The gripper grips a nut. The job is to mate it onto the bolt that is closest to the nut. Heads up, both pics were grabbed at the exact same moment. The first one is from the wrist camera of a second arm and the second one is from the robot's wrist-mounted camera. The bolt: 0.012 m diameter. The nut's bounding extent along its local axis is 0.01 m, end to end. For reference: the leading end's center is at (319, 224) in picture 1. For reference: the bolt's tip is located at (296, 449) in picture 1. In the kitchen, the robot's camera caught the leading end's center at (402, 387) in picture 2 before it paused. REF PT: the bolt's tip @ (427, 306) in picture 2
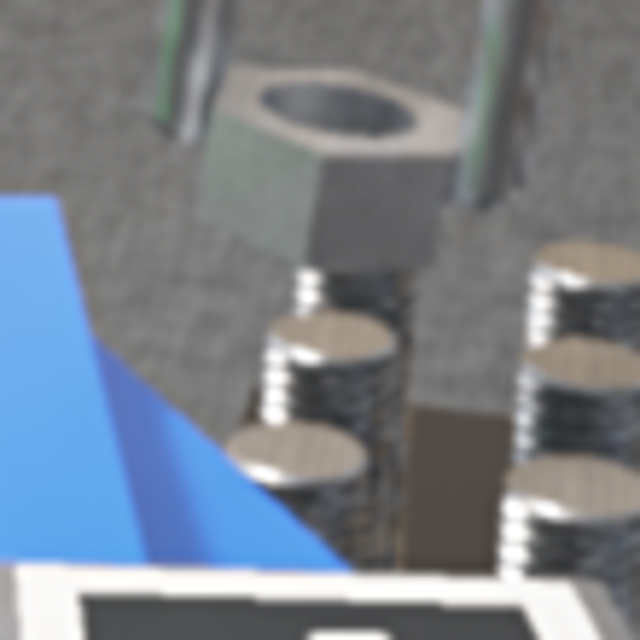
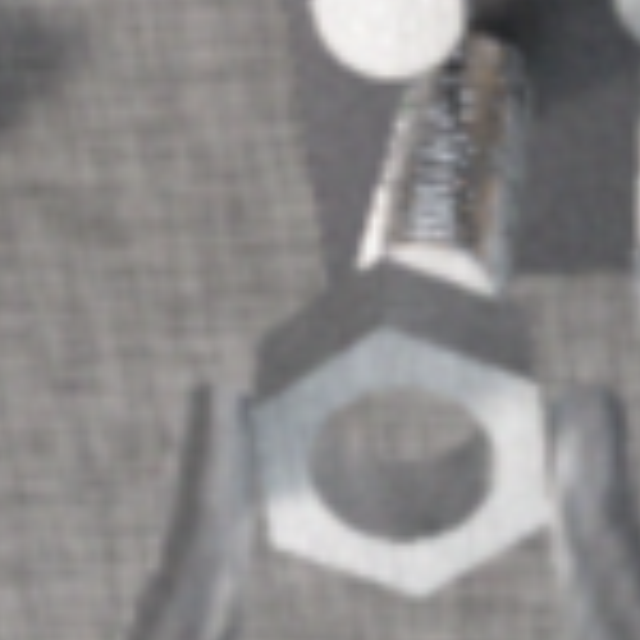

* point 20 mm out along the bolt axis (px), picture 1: (307, 224)
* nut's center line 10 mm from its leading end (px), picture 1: (338, 111)
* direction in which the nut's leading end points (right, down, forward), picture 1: [-0.08, 0.95, 0.31]
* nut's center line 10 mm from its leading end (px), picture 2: (402, 465)
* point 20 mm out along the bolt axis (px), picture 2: (399, 446)
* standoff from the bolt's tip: 18.6 mm
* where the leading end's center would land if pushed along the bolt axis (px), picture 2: (428, 260)
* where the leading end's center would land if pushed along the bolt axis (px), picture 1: (309, 429)
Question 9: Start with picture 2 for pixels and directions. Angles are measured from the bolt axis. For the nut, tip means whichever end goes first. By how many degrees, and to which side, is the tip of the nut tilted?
6° to the left
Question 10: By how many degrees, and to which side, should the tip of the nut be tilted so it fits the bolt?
6° to the right
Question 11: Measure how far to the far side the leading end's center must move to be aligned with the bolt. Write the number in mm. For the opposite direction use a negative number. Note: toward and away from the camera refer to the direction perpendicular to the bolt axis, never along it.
4.2
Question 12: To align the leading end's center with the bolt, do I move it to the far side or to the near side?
far side
